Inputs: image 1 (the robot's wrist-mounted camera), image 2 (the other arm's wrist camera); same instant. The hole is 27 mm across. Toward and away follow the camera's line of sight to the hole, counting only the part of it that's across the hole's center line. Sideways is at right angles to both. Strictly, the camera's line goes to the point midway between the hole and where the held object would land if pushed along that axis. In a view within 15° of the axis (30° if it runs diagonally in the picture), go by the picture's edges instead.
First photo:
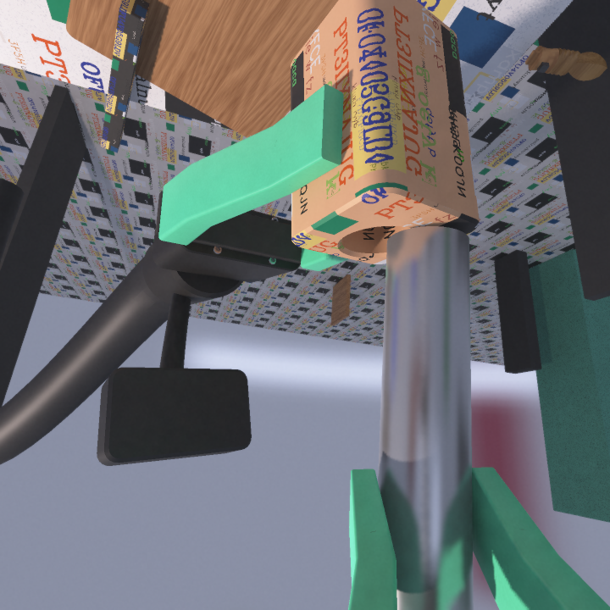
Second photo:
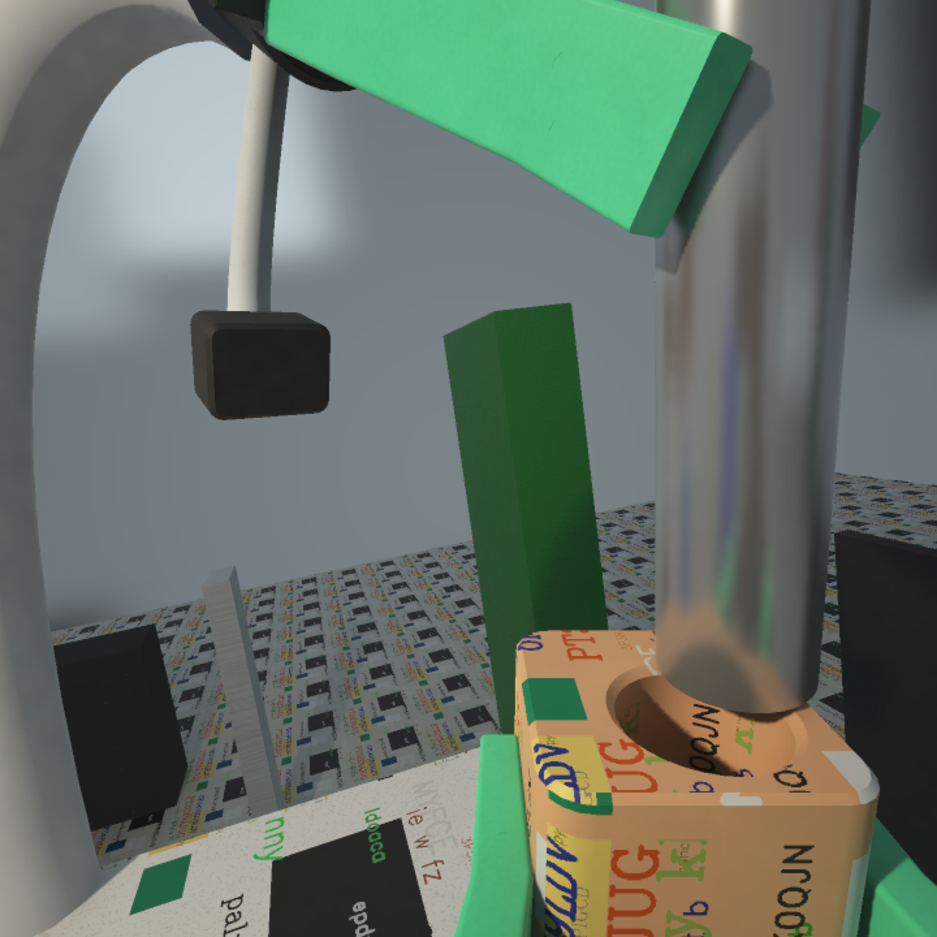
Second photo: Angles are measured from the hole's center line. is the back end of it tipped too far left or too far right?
left
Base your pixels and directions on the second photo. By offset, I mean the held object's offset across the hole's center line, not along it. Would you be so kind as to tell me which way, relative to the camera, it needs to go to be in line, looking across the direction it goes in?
Toward the camera
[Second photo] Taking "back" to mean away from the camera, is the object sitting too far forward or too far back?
too far back
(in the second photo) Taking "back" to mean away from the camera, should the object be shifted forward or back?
forward
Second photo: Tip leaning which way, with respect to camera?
Away from the camera.
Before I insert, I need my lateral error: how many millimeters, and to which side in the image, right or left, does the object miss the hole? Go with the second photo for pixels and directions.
4 mm, right
